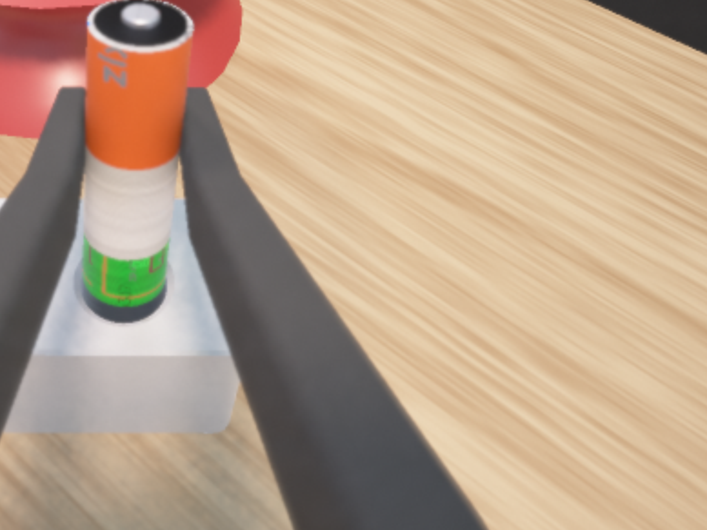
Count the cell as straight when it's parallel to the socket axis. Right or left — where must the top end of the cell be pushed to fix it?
It must be pushed to the left.

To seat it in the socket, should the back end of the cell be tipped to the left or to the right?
left

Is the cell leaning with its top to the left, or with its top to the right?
Top to the right

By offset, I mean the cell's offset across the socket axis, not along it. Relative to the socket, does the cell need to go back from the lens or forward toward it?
Back from the lens, 3.7 mm.

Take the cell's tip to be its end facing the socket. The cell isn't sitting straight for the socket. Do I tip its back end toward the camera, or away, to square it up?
Toward
